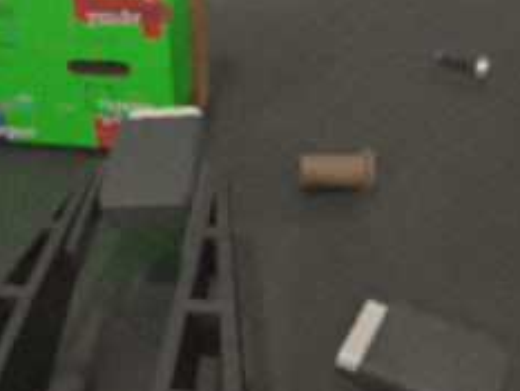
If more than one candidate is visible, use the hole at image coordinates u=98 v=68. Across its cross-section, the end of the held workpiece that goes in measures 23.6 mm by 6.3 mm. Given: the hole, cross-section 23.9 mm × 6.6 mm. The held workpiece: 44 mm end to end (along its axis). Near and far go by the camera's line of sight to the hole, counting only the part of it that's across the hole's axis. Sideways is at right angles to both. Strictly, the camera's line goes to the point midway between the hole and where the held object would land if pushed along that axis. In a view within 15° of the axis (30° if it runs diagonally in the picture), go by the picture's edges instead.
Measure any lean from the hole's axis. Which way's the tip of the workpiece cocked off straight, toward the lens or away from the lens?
Away

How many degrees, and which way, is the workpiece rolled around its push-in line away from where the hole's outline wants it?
4° counterclockwise.

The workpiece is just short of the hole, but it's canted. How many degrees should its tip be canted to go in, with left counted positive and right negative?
-4°

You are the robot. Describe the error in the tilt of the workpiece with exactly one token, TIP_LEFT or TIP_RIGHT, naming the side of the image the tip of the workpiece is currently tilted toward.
TIP_LEFT

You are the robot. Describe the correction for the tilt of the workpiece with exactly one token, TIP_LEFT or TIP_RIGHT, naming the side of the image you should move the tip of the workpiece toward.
TIP_RIGHT

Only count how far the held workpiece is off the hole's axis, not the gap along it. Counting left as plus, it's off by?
-26.8 mm

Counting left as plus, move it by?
26.8 mm

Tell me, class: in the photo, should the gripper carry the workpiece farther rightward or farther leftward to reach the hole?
It should carry it farther leftward.
